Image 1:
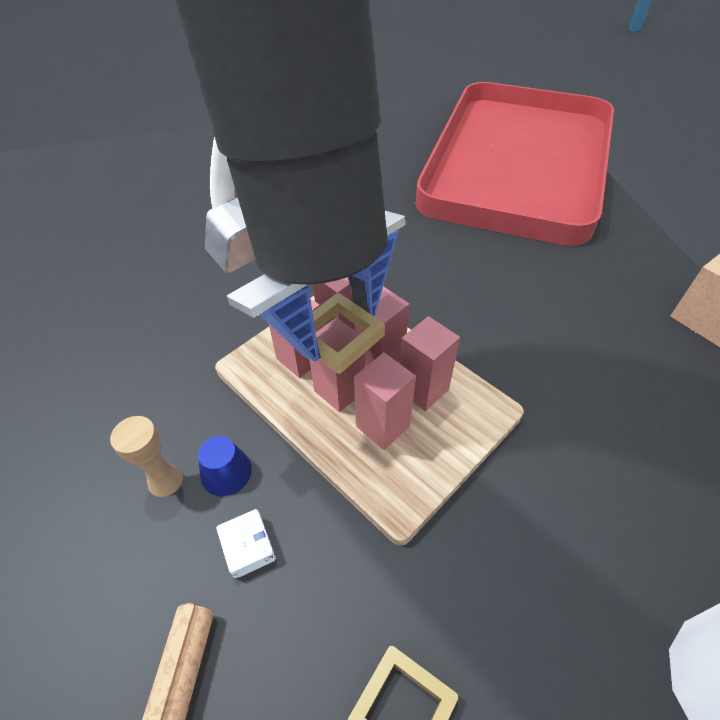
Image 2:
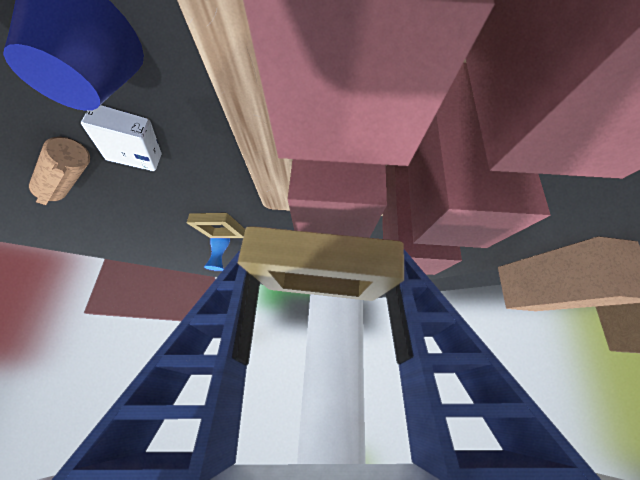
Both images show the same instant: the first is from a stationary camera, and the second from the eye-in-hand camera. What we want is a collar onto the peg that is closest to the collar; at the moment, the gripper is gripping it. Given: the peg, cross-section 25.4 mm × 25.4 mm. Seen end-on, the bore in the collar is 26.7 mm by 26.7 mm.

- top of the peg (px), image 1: (335, 338)
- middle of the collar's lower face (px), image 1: (339, 336)
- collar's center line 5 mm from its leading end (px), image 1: (338, 331)
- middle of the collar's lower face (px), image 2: (323, 256)
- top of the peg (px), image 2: (333, 223)
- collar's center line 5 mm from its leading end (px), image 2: (321, 272)
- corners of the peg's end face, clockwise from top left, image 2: (287, 199), (386, 205), (367, 240), (295, 236)
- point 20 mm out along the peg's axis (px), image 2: (330, 289)
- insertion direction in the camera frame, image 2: [0.06, -0.93, 0.36]
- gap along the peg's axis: 9 mm
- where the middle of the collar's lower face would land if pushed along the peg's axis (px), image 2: (324, 230)
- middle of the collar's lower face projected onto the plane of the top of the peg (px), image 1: (339, 346)
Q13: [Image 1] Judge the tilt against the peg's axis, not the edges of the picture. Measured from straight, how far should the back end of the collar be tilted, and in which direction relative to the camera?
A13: 2°, away from the camera
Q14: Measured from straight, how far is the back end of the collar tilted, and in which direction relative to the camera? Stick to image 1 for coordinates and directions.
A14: 2°, toward the camera
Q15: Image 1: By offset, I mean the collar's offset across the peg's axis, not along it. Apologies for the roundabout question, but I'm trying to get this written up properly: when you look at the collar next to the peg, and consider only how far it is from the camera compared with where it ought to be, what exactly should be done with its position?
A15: Move it farther from the camera
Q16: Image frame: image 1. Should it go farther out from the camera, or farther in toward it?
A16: Farther out from the camera, 6 mm.
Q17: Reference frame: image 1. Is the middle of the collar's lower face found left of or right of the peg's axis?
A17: right
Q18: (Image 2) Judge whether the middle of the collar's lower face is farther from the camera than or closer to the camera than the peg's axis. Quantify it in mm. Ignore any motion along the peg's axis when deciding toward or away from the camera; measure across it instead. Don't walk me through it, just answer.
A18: farther, 6 mm
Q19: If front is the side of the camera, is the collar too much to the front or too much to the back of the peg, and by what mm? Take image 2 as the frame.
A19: Too much to the back, 6 mm.
